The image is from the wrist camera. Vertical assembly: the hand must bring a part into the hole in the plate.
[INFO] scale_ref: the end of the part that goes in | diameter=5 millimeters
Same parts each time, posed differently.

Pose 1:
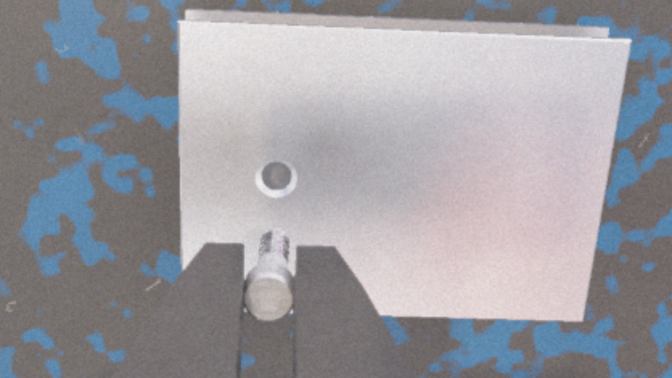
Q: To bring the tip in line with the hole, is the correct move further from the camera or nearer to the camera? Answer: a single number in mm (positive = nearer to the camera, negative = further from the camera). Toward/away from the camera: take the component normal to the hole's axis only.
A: +4.6
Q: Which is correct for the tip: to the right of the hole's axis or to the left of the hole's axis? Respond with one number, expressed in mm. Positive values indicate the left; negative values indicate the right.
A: -0.5
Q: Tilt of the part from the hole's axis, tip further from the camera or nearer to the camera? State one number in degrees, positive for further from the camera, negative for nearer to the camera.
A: +1
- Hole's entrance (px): (276, 178)
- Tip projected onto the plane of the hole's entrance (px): (277, 201)
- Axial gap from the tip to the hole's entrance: 19.4 mm

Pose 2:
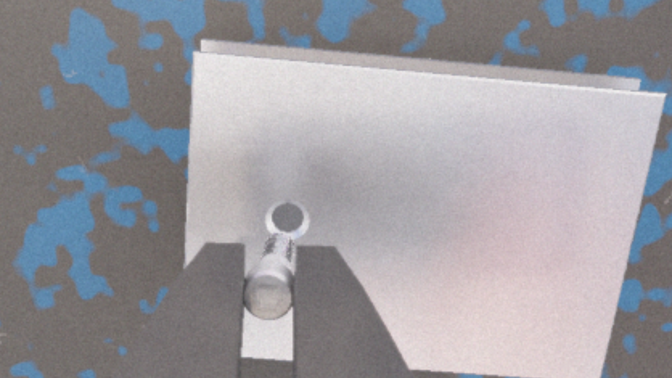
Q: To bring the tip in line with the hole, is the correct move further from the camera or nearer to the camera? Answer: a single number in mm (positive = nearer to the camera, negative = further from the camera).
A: +1.2
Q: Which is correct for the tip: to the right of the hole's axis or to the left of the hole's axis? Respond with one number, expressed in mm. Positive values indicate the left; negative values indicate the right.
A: +1.0
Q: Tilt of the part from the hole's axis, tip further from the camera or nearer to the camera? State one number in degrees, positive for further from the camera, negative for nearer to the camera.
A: +2
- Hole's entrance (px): (287, 220)
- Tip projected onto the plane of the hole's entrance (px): (281, 225)
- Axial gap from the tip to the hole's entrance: 9.2 mm

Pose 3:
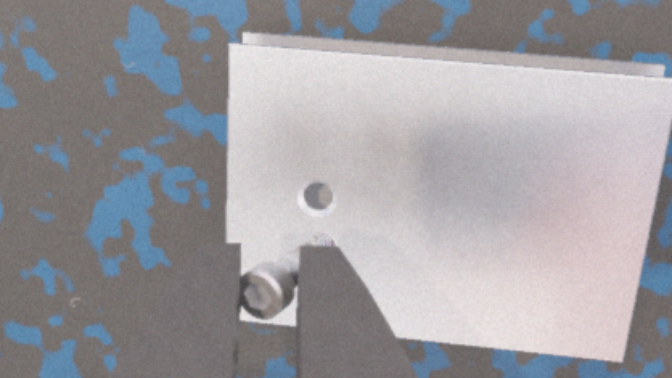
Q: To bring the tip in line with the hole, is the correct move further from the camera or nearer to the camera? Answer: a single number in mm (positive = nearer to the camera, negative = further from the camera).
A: -1.6
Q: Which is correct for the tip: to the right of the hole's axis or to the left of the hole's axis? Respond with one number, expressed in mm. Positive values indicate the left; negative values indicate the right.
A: -4.2
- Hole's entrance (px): (317, 198)
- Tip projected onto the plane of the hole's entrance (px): (340, 198)
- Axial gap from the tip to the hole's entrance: 23.8 mm

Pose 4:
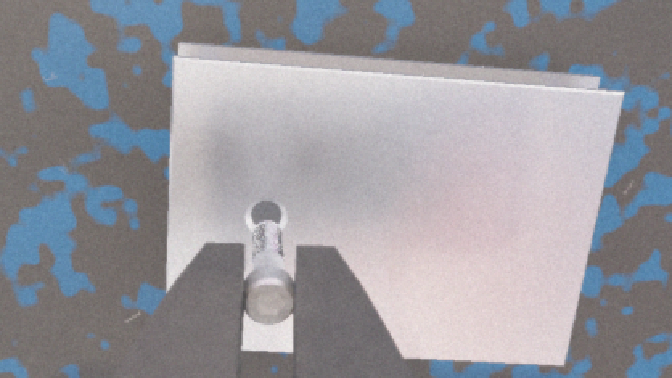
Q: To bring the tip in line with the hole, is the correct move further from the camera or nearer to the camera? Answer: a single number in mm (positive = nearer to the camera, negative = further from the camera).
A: -2.9
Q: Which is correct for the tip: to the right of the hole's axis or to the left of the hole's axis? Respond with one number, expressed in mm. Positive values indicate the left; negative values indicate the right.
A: -0.1
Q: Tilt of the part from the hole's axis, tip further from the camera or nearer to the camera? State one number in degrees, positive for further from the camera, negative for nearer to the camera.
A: -4
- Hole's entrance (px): (266, 217)
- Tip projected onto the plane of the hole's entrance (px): (266, 202)
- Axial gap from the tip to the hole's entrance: 15.0 mm

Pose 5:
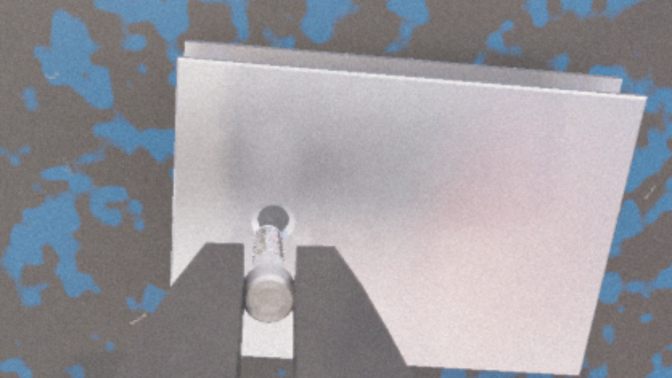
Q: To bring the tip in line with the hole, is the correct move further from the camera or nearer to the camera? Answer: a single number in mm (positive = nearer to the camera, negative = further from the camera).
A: -1.4
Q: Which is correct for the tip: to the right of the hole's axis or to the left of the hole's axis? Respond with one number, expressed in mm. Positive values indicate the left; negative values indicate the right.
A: +0.8
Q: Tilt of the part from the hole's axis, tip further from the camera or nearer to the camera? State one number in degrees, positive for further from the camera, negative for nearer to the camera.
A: +1
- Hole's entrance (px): (273, 222)
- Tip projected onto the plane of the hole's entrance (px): (268, 214)
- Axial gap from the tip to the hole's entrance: 10.2 mm

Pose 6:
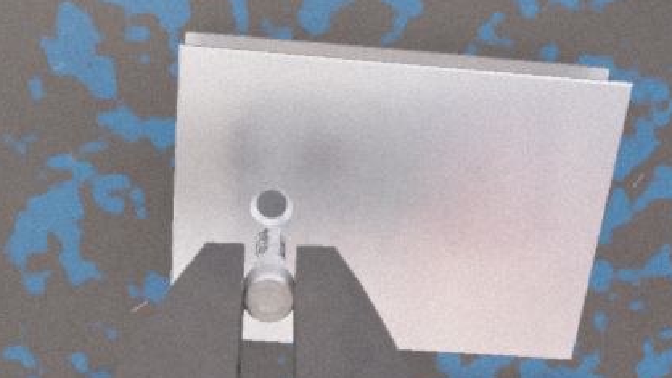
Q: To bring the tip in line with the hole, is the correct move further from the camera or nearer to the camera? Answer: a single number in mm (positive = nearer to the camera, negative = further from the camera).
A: 0.0
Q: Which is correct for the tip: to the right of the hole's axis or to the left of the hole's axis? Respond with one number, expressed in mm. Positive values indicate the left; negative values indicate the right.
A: 0.0
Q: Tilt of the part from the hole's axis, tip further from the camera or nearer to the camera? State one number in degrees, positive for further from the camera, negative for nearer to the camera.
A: 0
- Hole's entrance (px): (271, 206)
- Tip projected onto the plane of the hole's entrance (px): (271, 206)
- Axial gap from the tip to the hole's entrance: 15.7 mm
